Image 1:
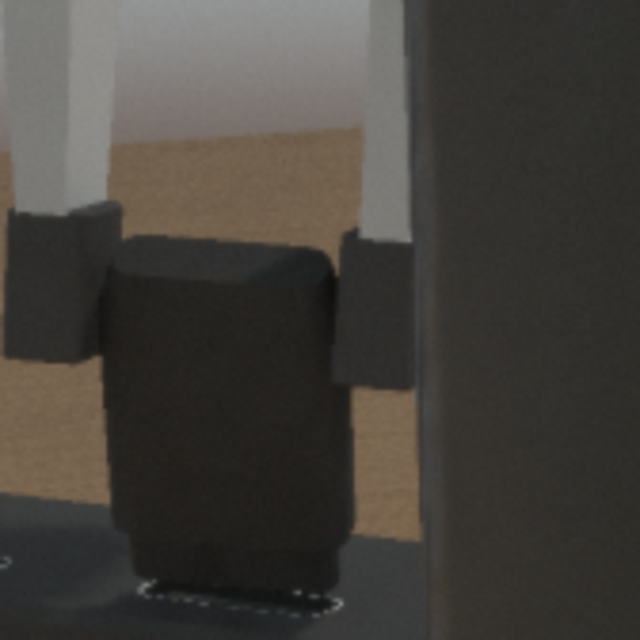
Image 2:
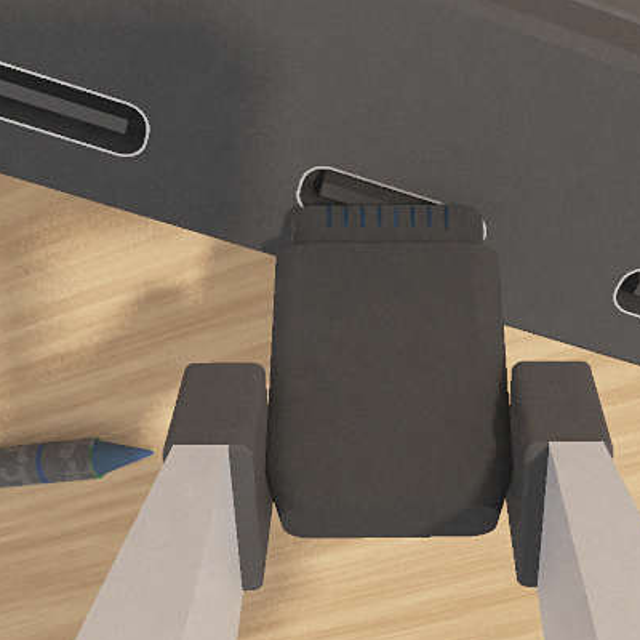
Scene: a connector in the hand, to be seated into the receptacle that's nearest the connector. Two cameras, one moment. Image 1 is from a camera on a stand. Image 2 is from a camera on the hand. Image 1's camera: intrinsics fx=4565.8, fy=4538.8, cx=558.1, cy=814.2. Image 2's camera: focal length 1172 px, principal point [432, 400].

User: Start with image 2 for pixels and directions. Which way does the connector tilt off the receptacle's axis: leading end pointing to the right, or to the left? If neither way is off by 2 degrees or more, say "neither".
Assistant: Left
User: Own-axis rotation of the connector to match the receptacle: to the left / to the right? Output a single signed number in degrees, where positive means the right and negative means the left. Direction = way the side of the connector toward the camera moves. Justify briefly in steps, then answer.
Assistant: Across its leading end, its midline runs from [292, 221] to [482, 220]
Matched to the receptacle, that would run from [295, 202] to [476, 238]
So it's rolled about 18° to the left
Final answer: +18
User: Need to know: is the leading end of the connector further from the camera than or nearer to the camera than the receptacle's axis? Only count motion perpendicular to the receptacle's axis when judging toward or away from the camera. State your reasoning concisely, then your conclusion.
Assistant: Image 2: leading end at [387, 221], receptacle at [392, 214]
Image 1: leading end at [236, 571], receptacle at [239, 597]
Let g be the gap along the axis, d the offset away from image 2's camera, and s the offset to the right in image 2
s ≈ -0.5 mm
In image 2 it looks 1.0 mm out along the axis: 0.54 g + 0.84 d = 1.0
In image 1 it looks 3.1 mm out along the axis: 0.96 g - 0.27 d - 0.09 s = 3.1
Solving: g = 3.0 mm, d = -0.7 mm
Final answer: Nearer
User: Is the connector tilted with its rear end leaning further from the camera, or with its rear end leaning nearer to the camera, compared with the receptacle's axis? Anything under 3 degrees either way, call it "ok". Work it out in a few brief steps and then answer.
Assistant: If it were straight, the connector would be seen about 33° from end-on
It's seen about 52° from end-on
Its rear end leans 52 - 33 = 19° further from the camera, so its leading end points nearer to the camera
Final answer: Further
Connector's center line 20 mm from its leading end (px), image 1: [229, 435]
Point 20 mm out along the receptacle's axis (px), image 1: [233, 438]
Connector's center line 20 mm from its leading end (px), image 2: [388, 345]
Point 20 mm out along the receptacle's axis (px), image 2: [382, 301]
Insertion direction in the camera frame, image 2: [0.03, -0.66, 0.75]
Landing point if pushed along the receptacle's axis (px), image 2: [389, 209]
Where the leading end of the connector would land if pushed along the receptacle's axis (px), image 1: [237, 595]
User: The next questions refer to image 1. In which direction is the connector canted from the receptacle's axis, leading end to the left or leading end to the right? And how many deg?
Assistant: 0 degrees
